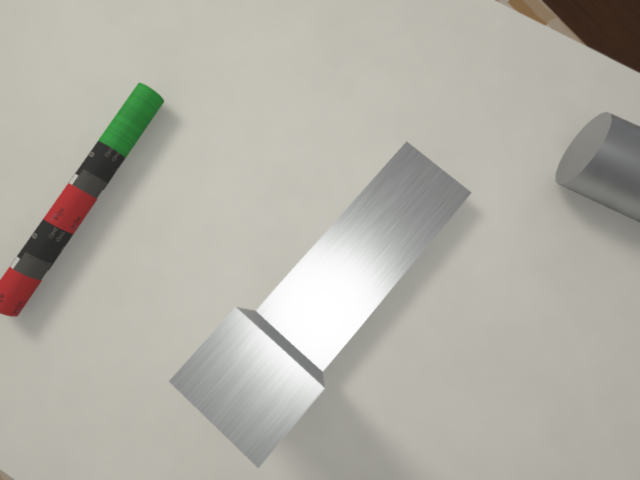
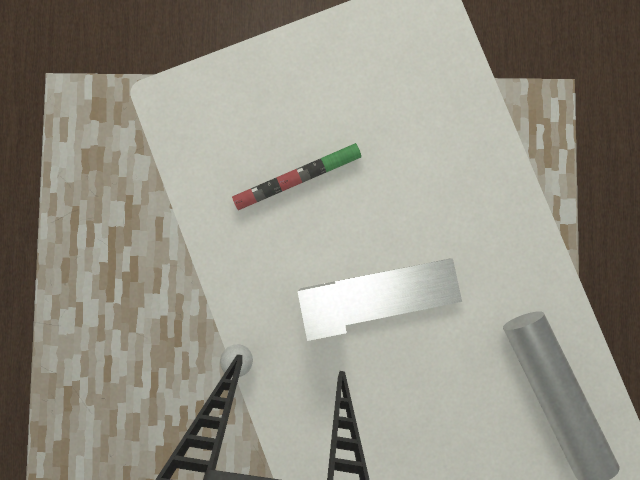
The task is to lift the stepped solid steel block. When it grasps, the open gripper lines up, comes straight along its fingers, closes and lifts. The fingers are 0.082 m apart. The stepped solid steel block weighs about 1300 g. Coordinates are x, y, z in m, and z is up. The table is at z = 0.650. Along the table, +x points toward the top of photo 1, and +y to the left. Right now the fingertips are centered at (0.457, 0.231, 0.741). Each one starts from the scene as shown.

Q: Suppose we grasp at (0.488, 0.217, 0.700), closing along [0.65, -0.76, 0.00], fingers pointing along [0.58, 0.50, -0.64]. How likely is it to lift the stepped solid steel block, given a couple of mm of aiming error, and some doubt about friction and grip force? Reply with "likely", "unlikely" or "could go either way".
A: unlikely

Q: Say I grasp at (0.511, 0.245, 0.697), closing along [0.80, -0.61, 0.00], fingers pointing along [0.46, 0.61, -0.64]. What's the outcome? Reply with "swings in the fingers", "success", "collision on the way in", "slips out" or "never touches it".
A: success

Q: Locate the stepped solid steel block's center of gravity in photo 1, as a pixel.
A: (302, 324)

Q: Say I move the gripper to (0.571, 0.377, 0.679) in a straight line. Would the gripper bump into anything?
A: Yes.

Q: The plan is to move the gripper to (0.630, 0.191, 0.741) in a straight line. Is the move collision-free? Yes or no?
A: Yes

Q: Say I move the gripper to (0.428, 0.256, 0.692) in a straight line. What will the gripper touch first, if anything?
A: Nothing
